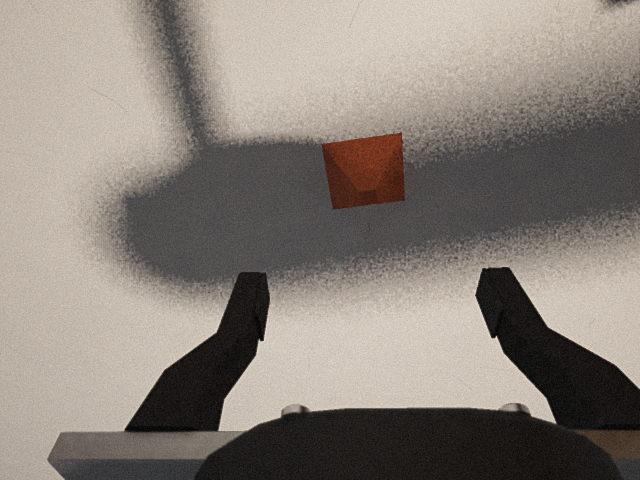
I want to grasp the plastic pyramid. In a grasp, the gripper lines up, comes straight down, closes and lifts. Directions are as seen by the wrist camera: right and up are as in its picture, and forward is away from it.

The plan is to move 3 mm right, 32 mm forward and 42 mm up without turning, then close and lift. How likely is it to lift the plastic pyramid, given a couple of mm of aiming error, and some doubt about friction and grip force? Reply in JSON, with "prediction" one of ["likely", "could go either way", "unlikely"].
{"prediction": "unlikely"}

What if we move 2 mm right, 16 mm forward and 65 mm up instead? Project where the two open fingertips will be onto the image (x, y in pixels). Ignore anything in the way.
(279, 80) and (465, 73)

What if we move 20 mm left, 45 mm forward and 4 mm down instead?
(232, 282) and (383, 279)

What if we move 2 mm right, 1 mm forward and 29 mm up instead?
(275, 186) and (483, 180)

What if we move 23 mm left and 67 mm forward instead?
(234, 269) and (368, 266)

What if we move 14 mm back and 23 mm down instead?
(261, 381) and (498, 379)

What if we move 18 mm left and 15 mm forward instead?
(218, 280) and (403, 276)
